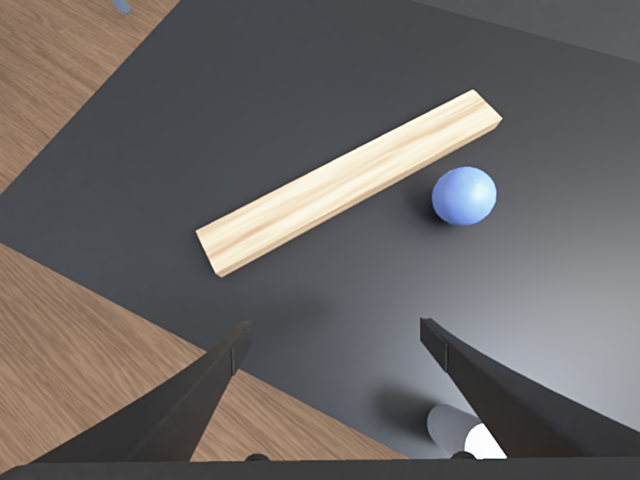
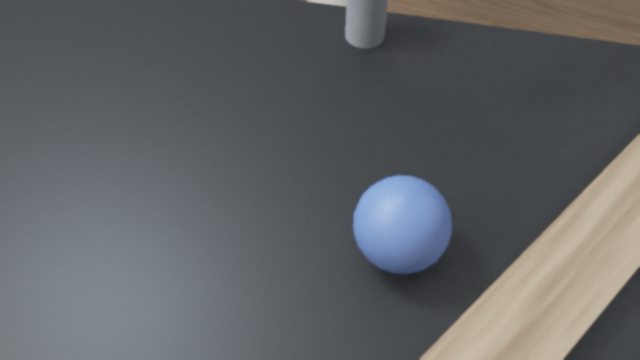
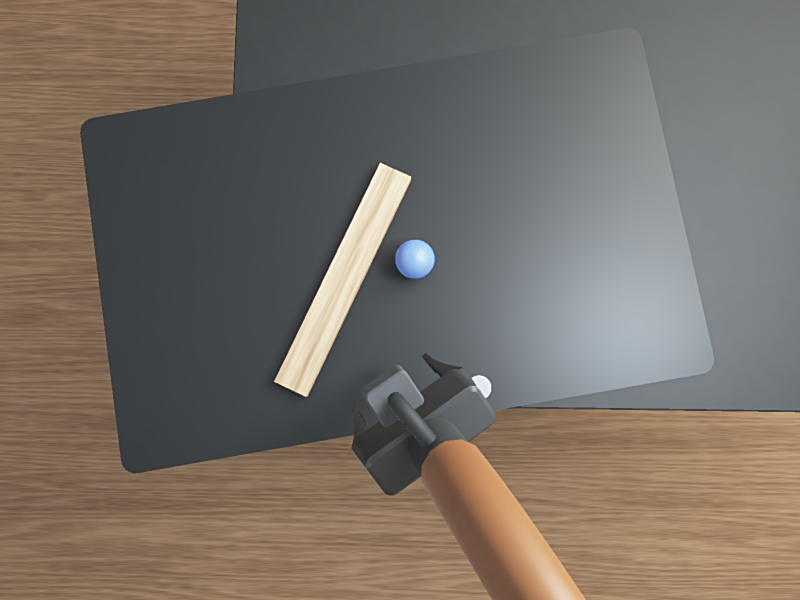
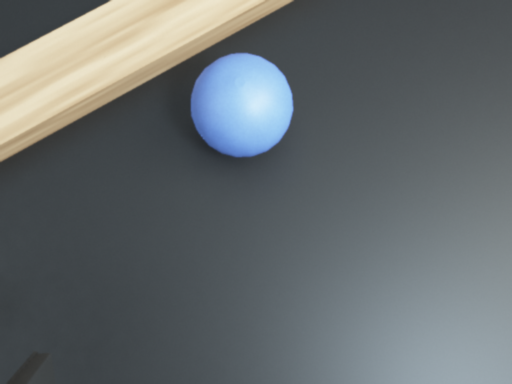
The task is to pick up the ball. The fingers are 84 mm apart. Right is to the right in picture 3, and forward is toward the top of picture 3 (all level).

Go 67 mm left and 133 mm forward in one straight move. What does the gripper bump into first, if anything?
Nothing
